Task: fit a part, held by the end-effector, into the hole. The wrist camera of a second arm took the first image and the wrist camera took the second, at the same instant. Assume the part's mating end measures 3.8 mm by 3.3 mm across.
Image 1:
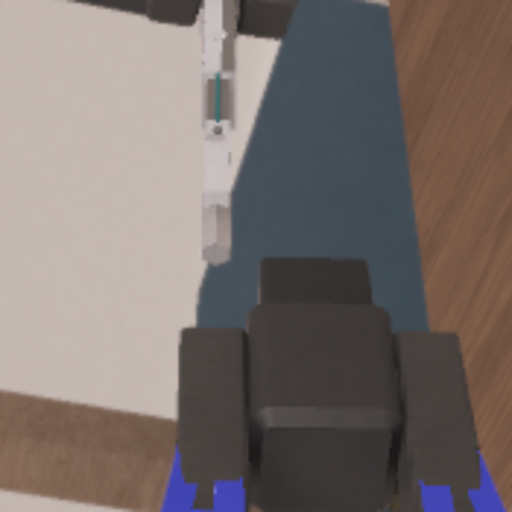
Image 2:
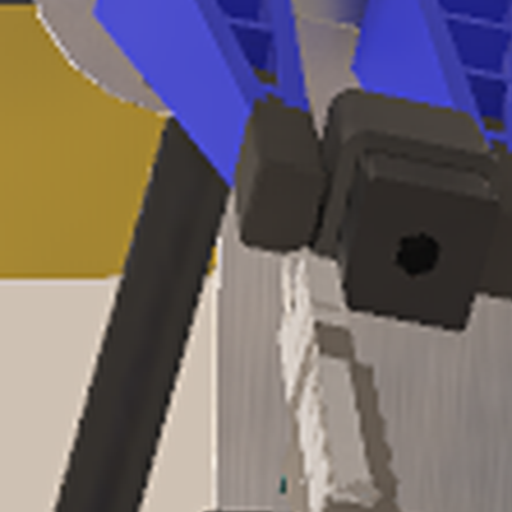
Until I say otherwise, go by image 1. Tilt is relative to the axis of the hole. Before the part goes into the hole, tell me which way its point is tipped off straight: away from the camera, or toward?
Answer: Away
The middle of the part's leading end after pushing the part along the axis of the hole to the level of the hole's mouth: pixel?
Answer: [215, 290]
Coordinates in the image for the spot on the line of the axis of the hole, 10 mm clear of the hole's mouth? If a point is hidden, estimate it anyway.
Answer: [306, 239]
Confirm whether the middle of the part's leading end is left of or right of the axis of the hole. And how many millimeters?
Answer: left, 10.2 mm
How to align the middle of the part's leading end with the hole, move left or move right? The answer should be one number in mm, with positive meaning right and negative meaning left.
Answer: 10.2
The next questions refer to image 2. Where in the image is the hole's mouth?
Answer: [418, 255]
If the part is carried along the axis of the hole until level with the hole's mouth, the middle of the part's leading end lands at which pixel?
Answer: [297, 243]
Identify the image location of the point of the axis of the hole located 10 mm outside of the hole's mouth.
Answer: [433, 296]
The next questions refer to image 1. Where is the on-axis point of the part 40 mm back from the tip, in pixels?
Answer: [219, 40]
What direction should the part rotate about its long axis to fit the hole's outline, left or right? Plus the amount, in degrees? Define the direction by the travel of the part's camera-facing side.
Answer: right, 1 degree
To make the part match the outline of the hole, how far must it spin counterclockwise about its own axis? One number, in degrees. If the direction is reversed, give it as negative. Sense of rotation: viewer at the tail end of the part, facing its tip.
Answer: 1
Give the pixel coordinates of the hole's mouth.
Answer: [310, 299]
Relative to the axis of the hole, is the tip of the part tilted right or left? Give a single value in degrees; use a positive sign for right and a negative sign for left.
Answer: -1
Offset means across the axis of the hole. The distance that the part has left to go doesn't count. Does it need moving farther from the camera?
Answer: Yes.
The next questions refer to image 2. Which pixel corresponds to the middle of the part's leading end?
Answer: [302, 267]
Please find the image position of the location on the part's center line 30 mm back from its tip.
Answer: [330, 437]
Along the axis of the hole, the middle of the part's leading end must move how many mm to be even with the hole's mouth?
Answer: 6.0 mm
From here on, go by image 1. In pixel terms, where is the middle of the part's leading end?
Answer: [215, 254]
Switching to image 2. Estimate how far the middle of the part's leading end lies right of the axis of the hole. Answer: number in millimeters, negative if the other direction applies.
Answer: -9.5
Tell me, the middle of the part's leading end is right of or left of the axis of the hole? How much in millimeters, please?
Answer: left, 9.5 mm
